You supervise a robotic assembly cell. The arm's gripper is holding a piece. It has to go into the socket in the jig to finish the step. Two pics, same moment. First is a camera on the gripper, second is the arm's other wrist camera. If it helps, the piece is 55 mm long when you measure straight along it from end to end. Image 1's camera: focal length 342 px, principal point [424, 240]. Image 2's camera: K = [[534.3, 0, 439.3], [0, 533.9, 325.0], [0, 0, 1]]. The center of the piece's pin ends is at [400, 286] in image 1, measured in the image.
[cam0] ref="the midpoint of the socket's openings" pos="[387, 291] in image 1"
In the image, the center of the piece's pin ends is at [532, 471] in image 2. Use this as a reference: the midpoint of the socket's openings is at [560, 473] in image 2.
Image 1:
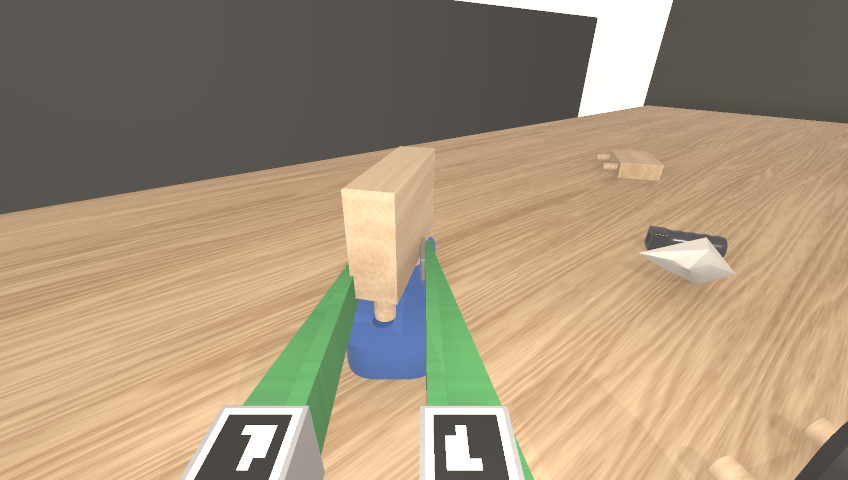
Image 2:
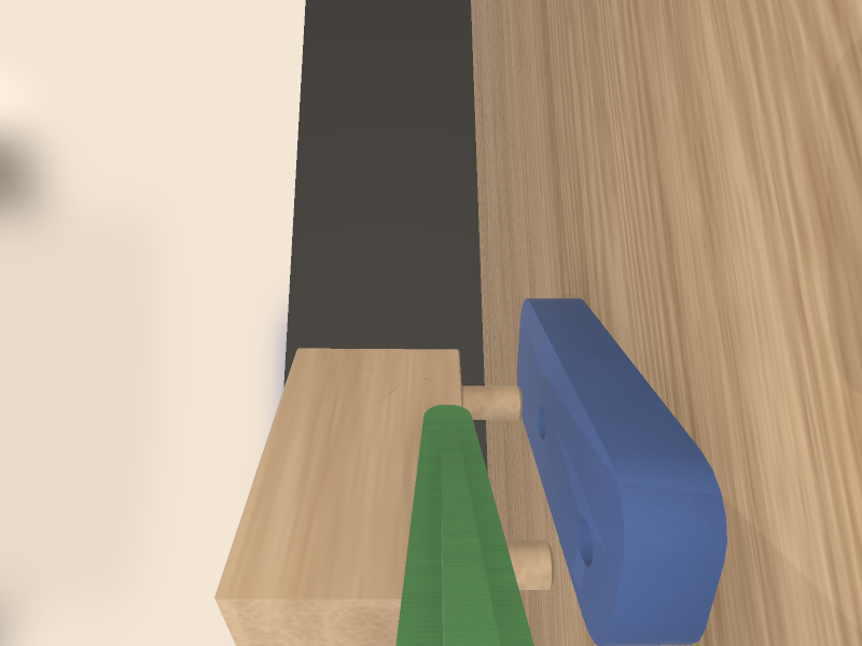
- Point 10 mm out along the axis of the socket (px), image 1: [386, 273]
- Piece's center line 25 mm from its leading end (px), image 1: [399, 236]
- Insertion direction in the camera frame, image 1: [0.00, 0.88, 0.47]
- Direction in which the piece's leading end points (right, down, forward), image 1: [-0.01, 0.89, 0.46]
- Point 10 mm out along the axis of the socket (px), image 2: [517, 473]
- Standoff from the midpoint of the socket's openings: 8 mm
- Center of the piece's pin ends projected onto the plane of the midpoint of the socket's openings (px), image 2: [572, 471]
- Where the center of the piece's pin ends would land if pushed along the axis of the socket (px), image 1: [400, 301]
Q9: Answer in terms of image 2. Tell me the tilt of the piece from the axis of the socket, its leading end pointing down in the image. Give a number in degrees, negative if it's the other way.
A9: 1
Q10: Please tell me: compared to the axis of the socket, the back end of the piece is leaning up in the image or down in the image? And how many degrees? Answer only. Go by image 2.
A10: 1 deg up
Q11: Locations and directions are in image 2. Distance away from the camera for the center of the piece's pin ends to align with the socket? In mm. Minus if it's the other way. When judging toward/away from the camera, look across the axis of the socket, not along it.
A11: 10
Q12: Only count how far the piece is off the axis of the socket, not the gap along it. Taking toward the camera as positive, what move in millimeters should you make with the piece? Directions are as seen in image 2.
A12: -10 mm
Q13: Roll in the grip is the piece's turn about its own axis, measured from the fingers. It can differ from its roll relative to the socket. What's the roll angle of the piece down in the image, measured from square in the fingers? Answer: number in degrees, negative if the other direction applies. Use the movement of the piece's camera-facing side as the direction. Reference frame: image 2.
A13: 13
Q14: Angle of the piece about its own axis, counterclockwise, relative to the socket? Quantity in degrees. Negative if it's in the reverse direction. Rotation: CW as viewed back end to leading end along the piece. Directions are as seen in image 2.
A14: -13
